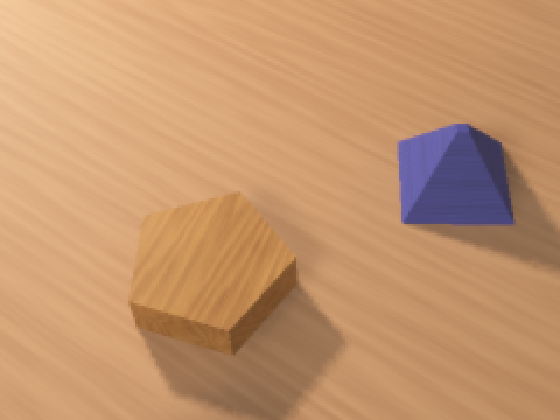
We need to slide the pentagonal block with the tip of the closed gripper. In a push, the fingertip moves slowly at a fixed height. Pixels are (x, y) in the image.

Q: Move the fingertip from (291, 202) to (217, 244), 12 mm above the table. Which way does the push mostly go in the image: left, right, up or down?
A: left

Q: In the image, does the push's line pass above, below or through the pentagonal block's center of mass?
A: Above it

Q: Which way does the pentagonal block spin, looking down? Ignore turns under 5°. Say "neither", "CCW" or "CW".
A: CCW
